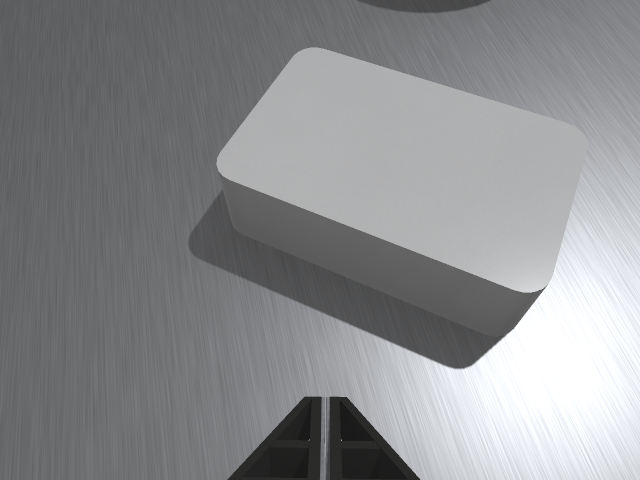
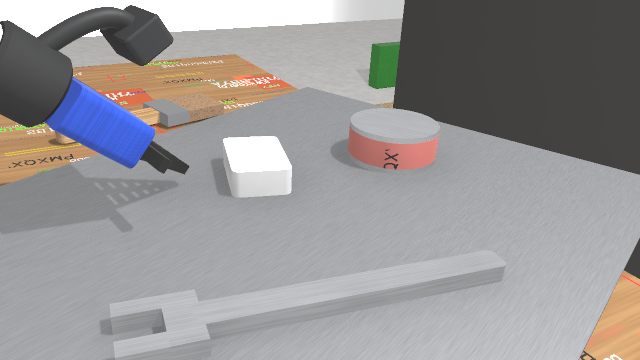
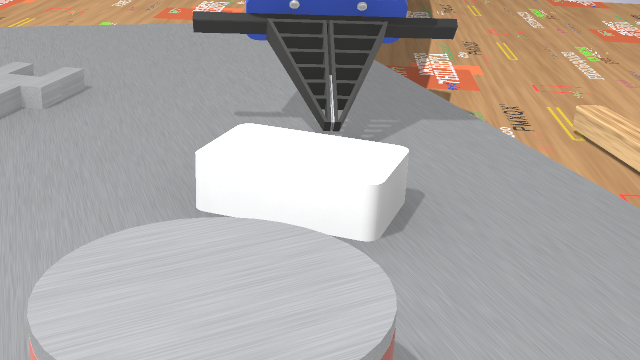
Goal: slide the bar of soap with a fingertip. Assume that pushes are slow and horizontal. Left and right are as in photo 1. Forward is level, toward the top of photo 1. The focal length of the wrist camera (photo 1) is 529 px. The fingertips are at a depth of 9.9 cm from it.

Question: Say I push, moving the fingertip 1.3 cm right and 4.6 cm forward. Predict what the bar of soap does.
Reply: It slides along with almost no turn.
